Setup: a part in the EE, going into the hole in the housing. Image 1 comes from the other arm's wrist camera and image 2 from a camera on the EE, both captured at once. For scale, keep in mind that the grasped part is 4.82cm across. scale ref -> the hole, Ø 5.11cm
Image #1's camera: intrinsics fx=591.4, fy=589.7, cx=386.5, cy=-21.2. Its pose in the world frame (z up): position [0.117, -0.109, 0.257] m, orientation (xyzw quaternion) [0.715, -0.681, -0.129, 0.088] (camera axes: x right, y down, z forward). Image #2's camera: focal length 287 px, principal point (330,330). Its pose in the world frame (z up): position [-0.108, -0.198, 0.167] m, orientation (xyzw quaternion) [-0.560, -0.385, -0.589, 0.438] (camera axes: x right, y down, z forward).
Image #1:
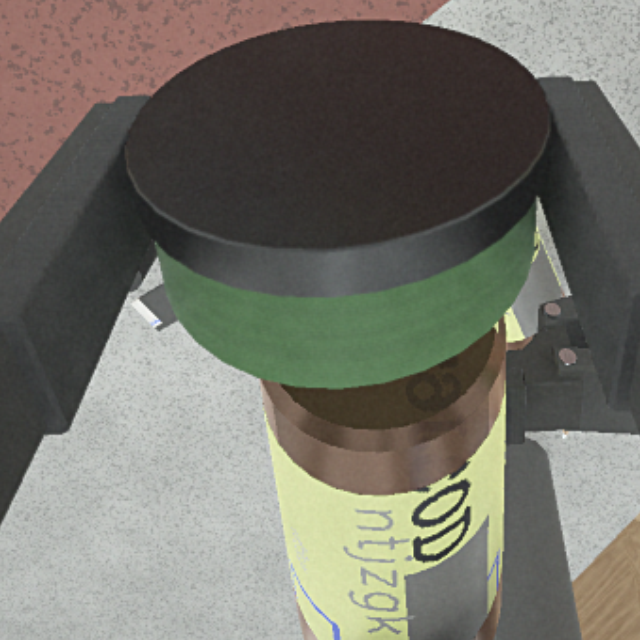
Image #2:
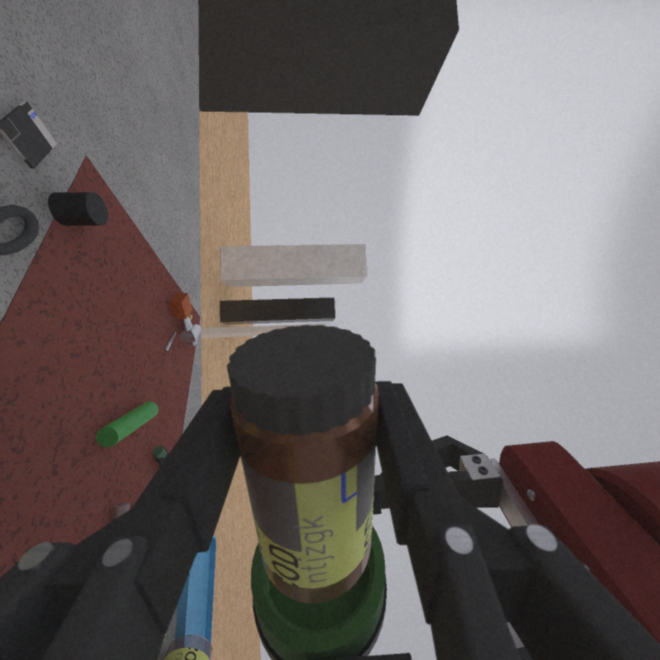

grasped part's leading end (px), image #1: (380,311)
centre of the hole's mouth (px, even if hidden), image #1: (351,213)
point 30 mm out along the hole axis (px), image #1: (361,336)
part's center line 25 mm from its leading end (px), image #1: (386,403)
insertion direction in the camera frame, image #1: [-0.05, -0.94, -0.33]
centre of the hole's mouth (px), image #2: (318,557)
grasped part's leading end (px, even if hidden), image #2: (316,537)
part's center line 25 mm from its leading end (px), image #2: (313,499)
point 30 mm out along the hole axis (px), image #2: (315,518)
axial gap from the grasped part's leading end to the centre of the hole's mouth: 23.3 mm
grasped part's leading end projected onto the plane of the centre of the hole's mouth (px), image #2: (319,567)
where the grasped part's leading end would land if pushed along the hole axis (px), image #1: (373,214)
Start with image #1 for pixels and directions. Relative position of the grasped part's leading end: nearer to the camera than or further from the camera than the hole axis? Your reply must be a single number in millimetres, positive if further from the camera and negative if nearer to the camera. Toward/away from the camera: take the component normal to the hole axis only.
-0.7
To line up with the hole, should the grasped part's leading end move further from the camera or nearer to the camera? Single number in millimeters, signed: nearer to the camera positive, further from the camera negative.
-0.7
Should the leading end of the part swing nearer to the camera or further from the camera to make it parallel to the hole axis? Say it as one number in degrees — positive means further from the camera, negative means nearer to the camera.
0
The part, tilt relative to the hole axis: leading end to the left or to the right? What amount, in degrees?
0 deg
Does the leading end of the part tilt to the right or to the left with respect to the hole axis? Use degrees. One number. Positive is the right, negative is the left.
0
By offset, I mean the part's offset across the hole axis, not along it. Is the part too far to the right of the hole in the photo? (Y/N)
Y
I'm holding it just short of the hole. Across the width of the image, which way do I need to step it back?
To the left.
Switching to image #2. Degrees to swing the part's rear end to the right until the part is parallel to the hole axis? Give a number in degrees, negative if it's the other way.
0
